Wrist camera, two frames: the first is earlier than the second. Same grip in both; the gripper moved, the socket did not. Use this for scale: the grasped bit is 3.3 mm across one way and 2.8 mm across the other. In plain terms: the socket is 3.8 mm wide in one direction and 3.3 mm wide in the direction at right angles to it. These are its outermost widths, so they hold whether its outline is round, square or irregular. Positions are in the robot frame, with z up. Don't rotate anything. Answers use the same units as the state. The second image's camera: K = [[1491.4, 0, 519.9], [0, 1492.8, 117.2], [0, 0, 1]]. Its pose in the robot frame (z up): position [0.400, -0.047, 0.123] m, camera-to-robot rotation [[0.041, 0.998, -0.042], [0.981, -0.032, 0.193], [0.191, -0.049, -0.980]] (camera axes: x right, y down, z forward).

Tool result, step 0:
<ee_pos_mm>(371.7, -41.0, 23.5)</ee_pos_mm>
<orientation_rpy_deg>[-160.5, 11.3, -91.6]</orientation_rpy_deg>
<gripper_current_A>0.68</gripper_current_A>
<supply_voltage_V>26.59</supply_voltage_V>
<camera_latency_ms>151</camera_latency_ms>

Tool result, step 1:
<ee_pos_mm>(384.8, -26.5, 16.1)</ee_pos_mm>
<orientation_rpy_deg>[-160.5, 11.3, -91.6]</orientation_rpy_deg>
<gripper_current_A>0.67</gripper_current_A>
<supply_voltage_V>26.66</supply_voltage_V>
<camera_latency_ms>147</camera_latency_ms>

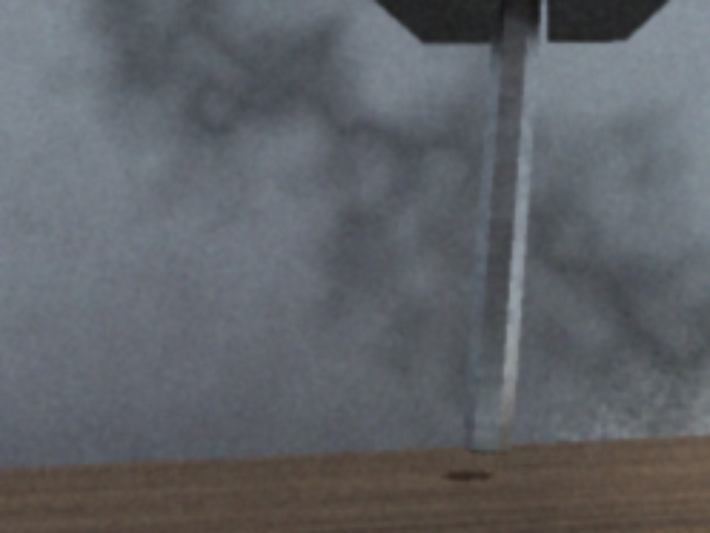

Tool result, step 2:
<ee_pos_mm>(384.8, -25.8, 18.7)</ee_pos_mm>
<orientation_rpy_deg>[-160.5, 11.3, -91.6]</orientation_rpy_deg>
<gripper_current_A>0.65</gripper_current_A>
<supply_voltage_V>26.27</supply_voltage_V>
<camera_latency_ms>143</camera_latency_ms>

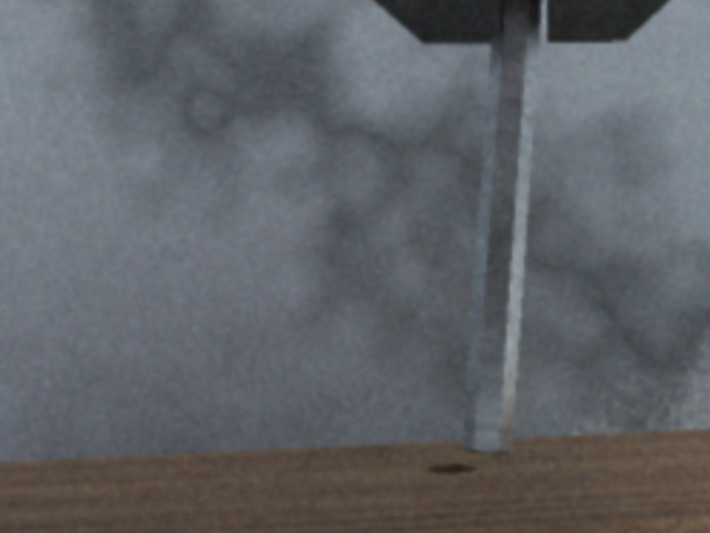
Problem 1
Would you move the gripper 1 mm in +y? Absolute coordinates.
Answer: (384.8, -24.8, 18.7)

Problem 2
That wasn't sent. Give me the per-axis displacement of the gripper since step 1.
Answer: (0.0, 0.7, 2.6)

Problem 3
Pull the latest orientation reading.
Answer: [-160.5, 11.3, -91.6]
